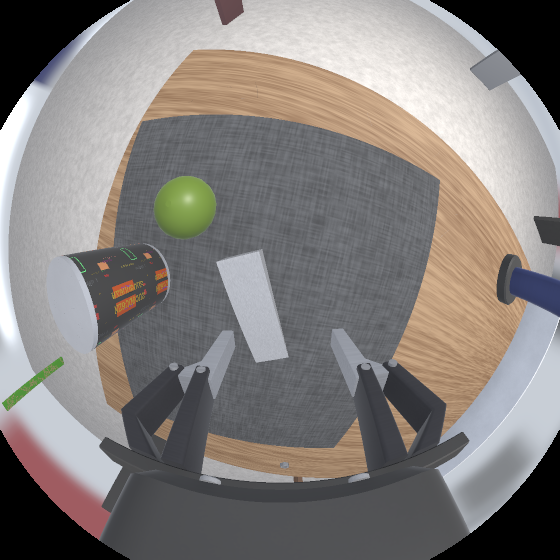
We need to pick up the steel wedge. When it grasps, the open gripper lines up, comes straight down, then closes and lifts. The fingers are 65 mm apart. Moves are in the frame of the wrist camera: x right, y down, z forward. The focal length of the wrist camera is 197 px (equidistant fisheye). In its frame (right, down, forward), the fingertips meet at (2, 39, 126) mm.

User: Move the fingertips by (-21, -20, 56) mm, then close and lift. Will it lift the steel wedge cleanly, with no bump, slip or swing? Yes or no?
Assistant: Yes
